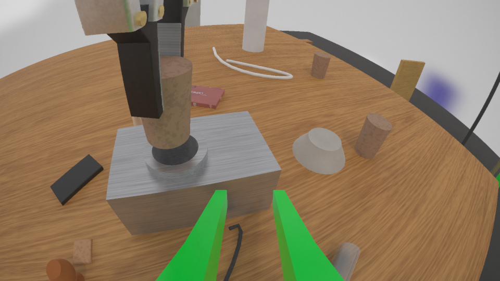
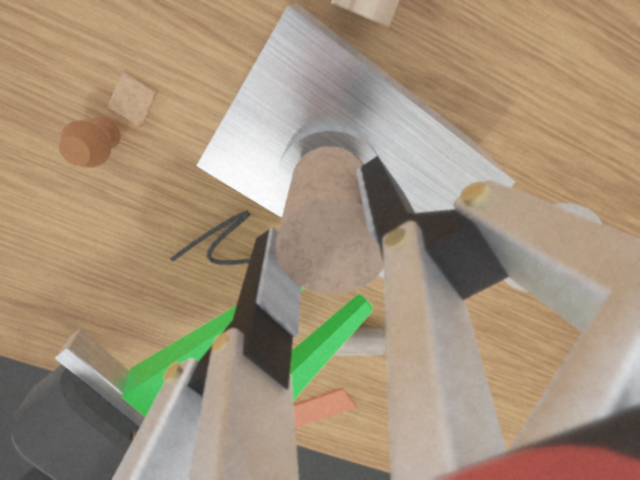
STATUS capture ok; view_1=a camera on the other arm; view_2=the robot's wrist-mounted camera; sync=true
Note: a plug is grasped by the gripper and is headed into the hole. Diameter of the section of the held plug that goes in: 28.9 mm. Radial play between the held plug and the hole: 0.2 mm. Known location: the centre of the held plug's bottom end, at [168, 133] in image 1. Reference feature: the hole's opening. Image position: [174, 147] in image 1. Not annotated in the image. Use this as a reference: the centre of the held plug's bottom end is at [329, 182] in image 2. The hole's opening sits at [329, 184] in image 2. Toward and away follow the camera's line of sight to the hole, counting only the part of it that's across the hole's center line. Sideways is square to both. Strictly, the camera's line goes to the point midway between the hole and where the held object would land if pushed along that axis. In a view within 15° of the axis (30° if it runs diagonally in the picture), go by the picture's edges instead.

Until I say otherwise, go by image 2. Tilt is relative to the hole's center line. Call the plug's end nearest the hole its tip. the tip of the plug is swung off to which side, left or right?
left
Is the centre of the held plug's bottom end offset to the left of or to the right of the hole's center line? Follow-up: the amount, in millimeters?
0.3 mm left
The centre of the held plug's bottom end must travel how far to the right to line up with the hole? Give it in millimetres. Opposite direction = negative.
0.3
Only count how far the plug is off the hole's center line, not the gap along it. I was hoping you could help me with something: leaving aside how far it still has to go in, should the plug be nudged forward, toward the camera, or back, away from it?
back
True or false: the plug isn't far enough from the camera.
True
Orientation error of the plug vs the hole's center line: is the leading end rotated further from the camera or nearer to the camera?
Nearer
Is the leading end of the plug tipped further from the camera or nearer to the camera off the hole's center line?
Nearer
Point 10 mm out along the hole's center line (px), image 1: [172, 135]
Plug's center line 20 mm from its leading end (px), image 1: [164, 105]
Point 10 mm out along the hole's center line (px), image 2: [329, 195]
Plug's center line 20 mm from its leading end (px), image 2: [330, 209]
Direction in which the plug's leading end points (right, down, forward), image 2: [-0.01, -0.54, 0.84]
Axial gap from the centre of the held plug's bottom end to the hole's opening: 8.8 mm
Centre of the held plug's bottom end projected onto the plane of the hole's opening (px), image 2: [329, 173]
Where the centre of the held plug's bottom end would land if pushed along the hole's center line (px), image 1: [170, 144]
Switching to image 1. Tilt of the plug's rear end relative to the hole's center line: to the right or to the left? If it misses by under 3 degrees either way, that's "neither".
neither
